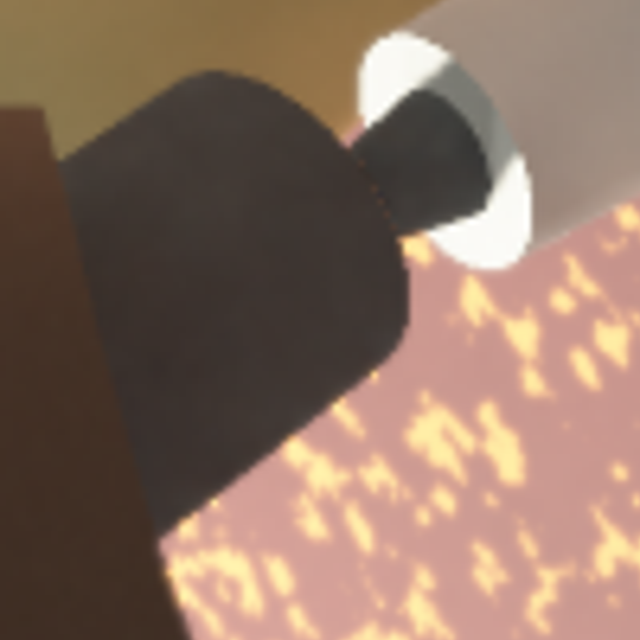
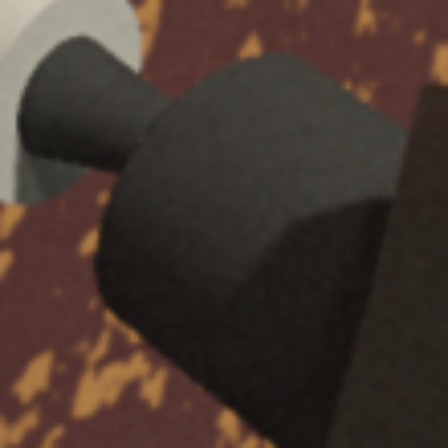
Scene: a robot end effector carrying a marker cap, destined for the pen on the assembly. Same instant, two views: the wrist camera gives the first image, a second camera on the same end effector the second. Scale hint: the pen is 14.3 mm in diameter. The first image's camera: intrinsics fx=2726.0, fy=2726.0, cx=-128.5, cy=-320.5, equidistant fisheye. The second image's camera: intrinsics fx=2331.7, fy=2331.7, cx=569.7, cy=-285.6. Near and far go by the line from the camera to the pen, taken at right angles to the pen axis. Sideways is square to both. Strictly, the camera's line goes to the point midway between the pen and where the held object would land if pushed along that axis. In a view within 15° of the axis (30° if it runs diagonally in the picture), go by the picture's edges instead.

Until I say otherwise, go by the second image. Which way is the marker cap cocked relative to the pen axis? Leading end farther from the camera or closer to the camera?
Farther
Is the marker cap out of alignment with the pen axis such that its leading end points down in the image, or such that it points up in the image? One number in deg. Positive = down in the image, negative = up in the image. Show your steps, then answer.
Leading end at (213, 188)
10 mm back along its center line: (342, 284)
If it were straight, that would be at (361, 258)
The difference has a component of 31.2 px down in the image
At about 19.87 px/mm, that's 31.2 / 19.87 = 1.6 mm
Its rear end leans asin(1.6 / 10) = 9° that way, so its leading end points up in the image
Answer: -9
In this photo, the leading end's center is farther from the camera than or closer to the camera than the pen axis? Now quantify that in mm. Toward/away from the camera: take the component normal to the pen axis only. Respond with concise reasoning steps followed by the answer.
The second image: leading end at (213, 188), pen at (163, 143)
The first image: leading end at (280, 222), pen at (329, 219)
Let g be the gap along the axis, d the offset away from the second image's camera, and s the offset downward in the second image
s ≈ 1.0 mm
In the second image it looks 3.5 mm out along the axis: 0.84 g + 0.54 d = 3.5
In the first image it looks -1.0 mm across the axis (down is positive): -0.93 d + 0.38 s = -1.0
Solving: g = 3.2 mm, d = 1.5 mm
Answer: Farther, 1.5 mm
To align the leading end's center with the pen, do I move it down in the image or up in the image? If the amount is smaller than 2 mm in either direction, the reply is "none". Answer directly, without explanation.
none
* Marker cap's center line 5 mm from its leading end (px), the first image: (208, 276)
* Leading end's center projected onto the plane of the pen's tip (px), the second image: (169, 167)
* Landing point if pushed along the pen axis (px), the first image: (331, 194)
